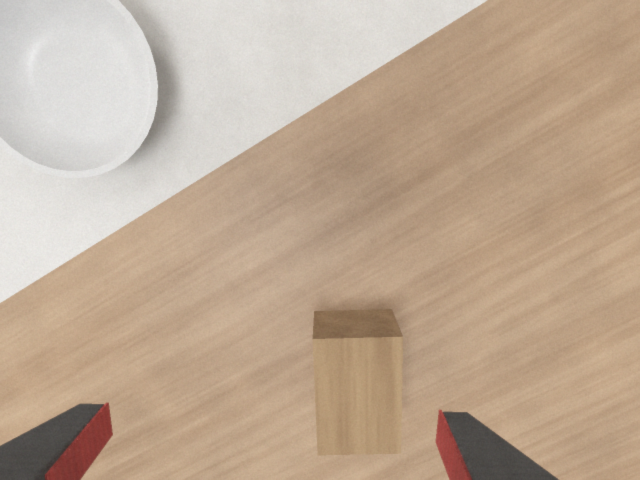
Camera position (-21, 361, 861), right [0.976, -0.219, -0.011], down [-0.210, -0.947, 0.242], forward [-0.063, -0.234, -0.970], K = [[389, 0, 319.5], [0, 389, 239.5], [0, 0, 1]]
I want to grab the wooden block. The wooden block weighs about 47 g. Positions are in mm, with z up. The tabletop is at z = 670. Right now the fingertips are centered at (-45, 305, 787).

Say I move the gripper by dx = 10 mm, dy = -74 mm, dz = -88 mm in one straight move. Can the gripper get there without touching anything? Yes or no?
Yes

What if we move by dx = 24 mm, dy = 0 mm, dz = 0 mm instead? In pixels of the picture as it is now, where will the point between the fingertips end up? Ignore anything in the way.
(382, 402)

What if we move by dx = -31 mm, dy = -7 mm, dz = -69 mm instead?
(224, 330)

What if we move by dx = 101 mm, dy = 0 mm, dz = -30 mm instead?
(638, 282)
